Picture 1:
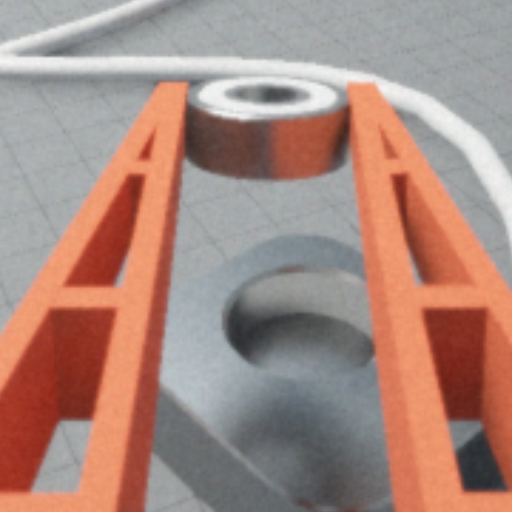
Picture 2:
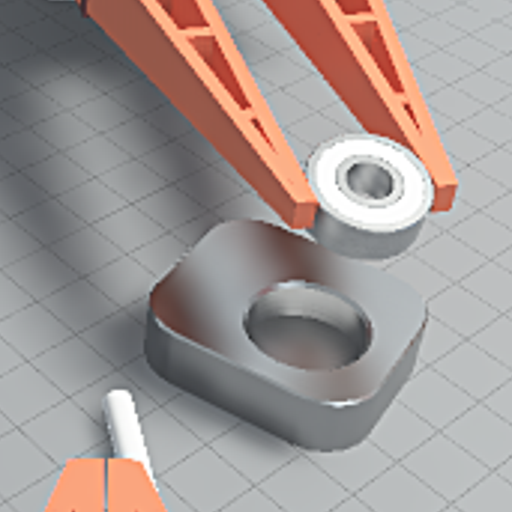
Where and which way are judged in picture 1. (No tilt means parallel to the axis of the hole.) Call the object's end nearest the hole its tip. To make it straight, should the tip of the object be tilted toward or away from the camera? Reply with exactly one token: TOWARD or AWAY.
AWAY
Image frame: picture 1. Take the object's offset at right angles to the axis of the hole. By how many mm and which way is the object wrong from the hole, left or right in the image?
5.8 mm left
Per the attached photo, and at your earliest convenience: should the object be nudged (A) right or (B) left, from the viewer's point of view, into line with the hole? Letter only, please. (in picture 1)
A
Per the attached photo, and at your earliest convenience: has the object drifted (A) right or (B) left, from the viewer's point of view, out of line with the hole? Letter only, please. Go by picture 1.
B
